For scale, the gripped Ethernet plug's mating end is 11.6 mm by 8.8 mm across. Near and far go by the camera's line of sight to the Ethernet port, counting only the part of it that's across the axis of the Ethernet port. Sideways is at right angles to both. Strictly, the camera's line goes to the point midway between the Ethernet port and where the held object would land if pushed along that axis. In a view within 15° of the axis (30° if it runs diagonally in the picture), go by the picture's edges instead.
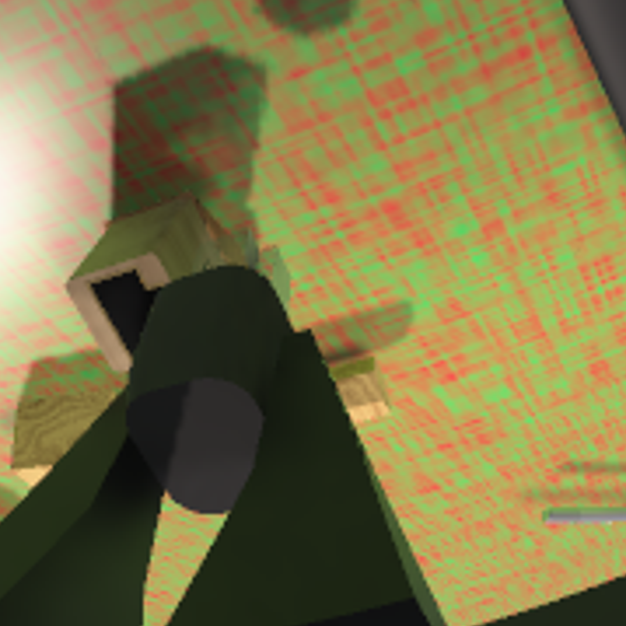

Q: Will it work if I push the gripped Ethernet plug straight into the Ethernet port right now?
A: Not yet. Tilt the gripped Ethernet plug's rear end 5 degrees left, pivoting on its tip. Turn it 4 degrees counterclockwise, as seen from its rear end. Shift the gripped Ethernet plug 10 mm left and 13 mm away from the camera. Then guide it straight in.
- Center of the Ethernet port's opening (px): (134,315)
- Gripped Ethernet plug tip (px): (243,273)
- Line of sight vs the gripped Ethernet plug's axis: 29 degrees
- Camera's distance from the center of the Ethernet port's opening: 12.7 cm
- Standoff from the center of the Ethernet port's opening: 1 mm
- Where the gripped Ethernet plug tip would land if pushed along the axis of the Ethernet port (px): (243,271)
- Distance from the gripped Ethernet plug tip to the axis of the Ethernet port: 17 mm
